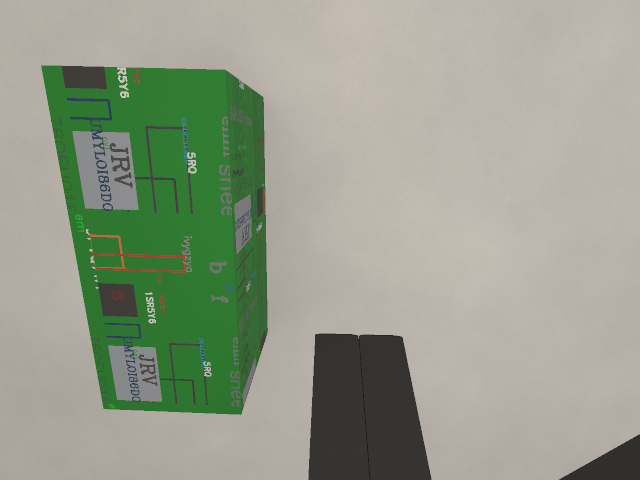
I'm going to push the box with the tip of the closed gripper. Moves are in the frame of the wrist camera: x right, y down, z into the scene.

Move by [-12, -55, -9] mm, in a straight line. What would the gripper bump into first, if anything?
Nothing
